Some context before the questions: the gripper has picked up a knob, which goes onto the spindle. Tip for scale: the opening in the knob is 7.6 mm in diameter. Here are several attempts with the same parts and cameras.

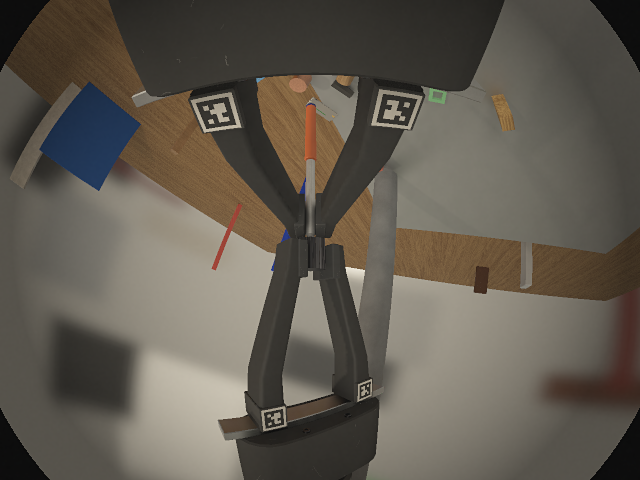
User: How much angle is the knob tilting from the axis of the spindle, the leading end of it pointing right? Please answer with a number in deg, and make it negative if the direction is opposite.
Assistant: -0.2
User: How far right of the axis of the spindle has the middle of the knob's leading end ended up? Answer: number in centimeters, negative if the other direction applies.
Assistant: 0.00
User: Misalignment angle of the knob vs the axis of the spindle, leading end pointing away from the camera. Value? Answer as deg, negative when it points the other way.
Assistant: -0.4
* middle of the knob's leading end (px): (310, 240)
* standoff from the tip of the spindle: 0.29 cm

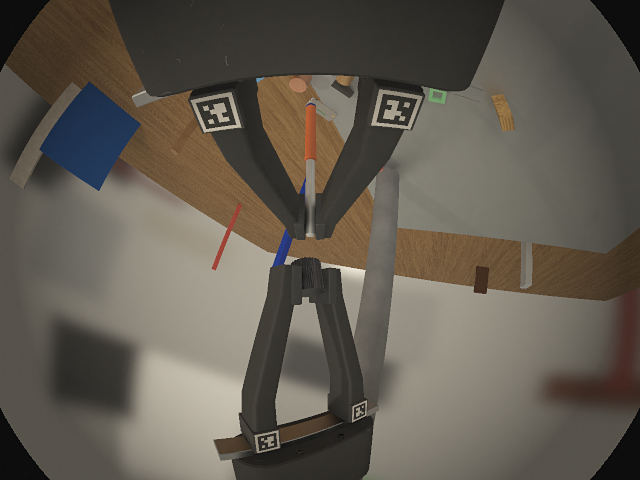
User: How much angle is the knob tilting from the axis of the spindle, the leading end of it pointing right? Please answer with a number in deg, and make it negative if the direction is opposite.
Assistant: -6.1
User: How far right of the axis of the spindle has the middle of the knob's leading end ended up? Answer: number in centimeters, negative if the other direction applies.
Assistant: -0.34
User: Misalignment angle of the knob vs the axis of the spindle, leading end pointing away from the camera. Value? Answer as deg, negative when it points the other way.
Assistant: 15.3
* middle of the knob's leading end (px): (305, 263)
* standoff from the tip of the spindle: 2.00 cm

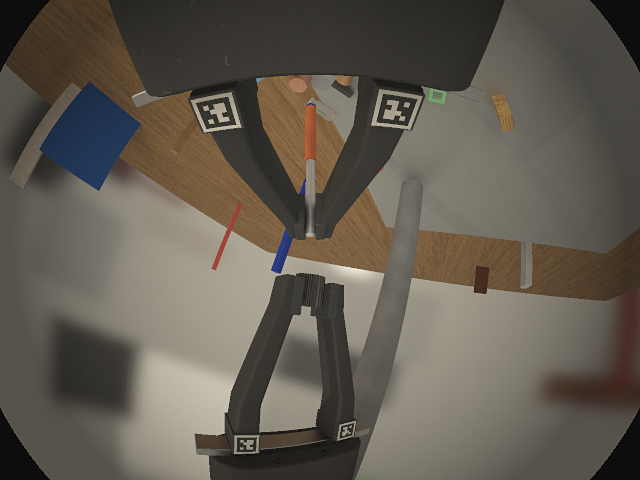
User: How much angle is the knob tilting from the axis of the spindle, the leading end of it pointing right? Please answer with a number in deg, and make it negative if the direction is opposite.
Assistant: 7.5
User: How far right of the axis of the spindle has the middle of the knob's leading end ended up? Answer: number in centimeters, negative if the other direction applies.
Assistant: 0.00
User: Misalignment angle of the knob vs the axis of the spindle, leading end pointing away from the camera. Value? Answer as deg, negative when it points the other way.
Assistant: 3.7
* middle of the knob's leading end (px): (310, 276)
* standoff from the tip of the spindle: 2.83 cm

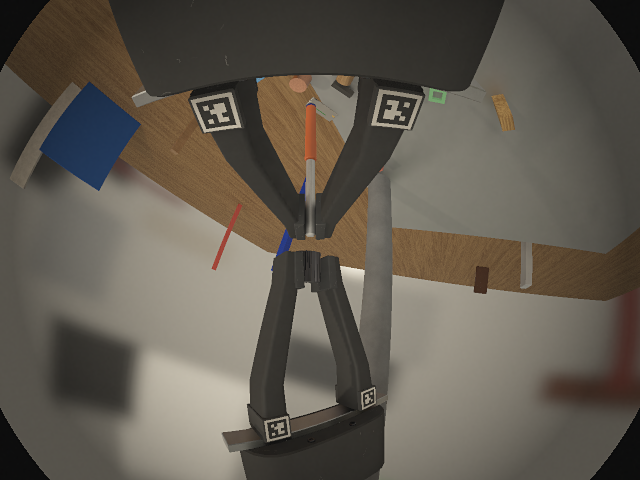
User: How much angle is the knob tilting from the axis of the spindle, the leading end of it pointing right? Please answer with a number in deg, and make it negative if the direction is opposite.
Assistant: 1.2
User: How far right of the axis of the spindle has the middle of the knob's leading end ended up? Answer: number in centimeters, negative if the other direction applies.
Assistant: -0.28
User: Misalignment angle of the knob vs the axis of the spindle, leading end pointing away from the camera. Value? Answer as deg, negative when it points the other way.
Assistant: -0.2
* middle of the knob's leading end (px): (306, 253)
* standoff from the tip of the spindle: 1.08 cm

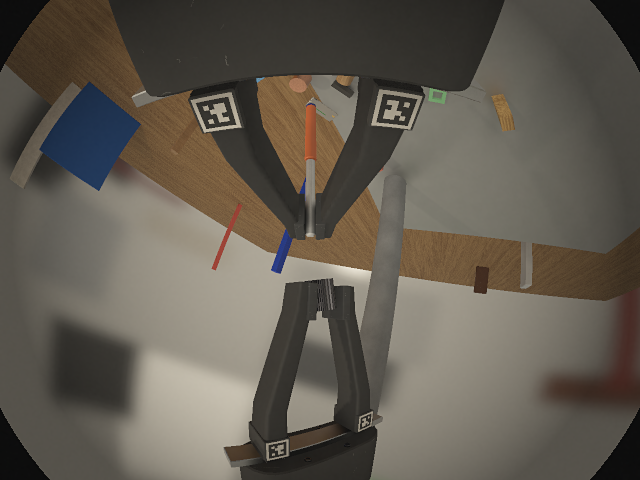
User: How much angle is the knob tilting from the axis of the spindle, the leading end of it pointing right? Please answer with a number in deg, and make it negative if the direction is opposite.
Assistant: -5.5
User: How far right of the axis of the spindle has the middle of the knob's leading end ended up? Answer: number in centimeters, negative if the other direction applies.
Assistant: 0.53
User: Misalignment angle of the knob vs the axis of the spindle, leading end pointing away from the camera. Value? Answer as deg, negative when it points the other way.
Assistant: -3.0
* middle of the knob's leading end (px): (318, 279)
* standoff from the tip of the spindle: 3.07 cm

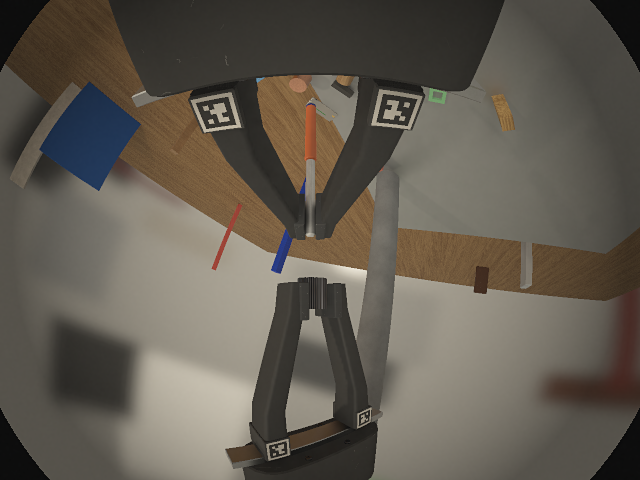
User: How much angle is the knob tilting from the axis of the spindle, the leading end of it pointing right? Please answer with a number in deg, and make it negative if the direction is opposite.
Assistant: 1.0
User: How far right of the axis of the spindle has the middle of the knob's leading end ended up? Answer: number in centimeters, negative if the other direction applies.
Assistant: 0.11
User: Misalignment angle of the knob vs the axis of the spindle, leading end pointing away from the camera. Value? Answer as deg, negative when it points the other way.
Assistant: 0.8
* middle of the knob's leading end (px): (312, 278)
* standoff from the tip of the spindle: 2.98 cm

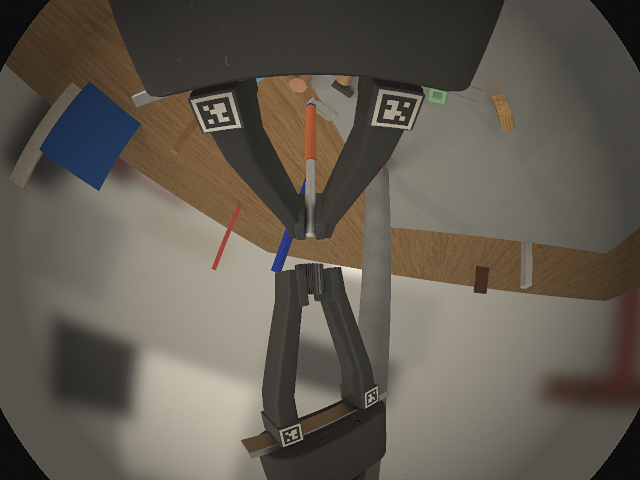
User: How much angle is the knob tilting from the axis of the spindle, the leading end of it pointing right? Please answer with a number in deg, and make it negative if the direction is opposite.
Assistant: -2.2
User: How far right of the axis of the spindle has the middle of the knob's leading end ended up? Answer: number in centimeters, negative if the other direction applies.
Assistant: -0.11
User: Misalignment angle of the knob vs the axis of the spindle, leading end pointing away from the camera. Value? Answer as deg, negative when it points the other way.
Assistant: -1.4
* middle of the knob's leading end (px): (309, 265)
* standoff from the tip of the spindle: 1.98 cm

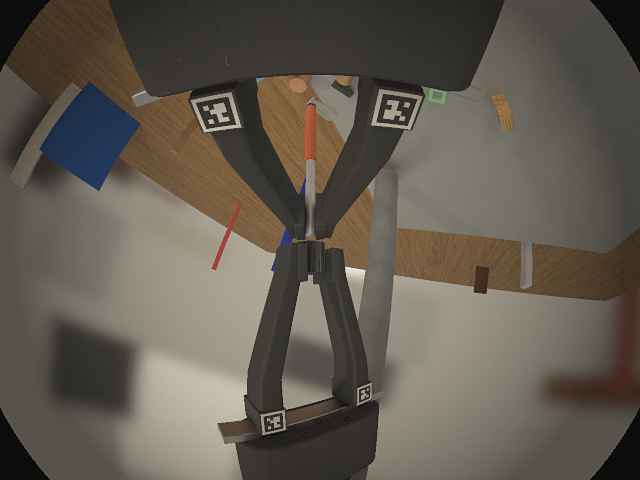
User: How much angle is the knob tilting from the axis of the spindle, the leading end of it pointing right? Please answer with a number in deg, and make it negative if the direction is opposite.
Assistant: 0.0
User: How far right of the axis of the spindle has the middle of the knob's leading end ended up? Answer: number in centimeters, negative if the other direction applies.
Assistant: 0.00
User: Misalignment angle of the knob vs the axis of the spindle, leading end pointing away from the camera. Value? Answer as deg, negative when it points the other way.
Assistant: 0.0
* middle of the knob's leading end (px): (310, 244)
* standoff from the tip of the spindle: 0.57 cm
